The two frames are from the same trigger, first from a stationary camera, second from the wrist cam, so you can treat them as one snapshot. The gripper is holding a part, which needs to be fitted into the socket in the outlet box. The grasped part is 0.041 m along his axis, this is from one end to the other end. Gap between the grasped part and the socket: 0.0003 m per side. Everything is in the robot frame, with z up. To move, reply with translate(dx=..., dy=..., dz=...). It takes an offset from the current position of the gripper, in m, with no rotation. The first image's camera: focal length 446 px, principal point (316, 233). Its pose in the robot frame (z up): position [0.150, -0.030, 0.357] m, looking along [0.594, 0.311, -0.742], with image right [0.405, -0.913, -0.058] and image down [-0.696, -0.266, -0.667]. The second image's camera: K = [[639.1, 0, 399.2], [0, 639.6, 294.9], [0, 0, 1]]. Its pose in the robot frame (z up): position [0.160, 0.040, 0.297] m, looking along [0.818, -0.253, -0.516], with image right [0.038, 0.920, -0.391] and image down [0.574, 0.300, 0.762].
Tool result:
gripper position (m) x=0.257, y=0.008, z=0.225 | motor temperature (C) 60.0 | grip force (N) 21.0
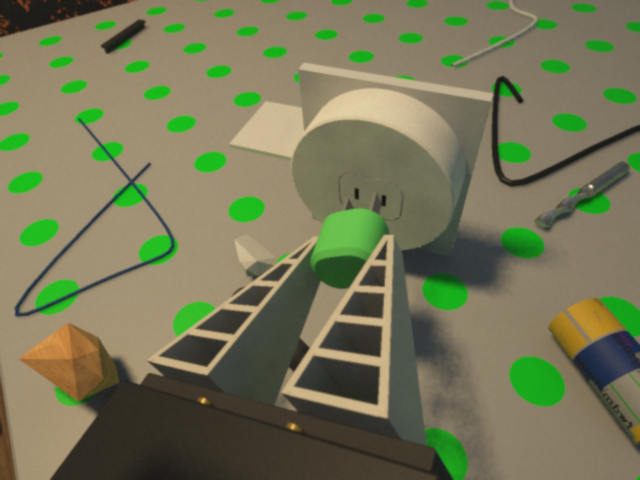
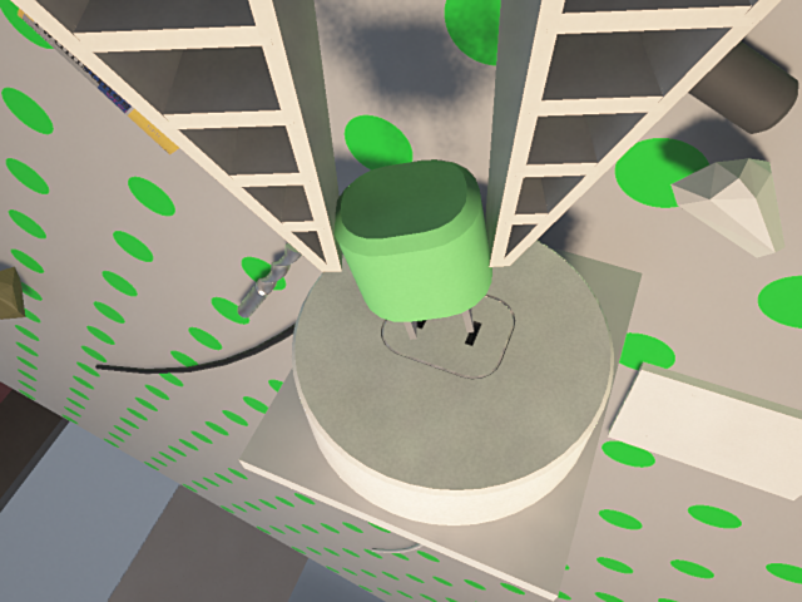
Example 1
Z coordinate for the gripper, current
0.225
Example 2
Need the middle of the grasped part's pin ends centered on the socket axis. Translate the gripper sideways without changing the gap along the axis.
translate(dx=0.000, dy=0.000, dz=-0.005)
